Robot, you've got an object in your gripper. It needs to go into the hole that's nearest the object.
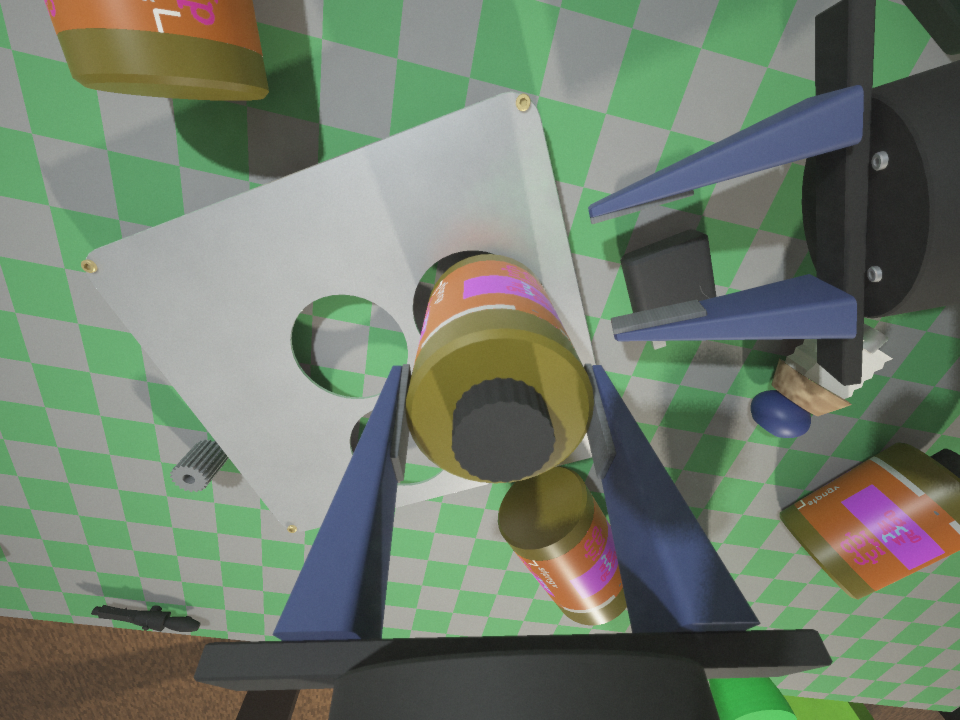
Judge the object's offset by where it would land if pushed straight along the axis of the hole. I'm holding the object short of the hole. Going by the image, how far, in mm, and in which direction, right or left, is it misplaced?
7.1 mm, right
